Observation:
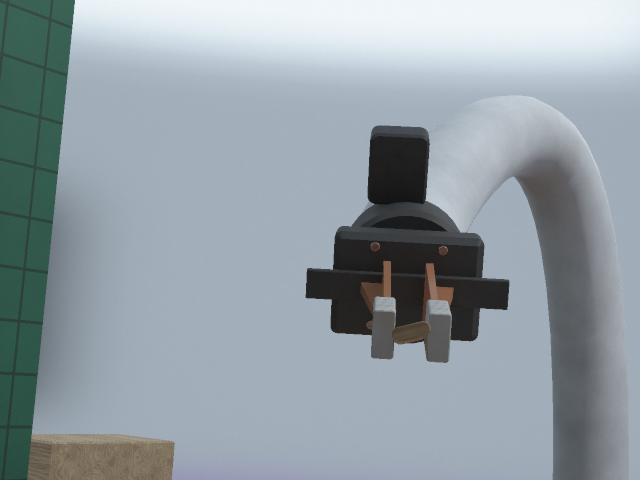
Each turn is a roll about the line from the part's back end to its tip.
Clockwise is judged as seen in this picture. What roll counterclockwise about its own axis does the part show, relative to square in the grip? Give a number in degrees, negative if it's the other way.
17
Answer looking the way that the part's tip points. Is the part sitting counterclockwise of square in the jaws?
No
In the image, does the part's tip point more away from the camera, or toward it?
Toward
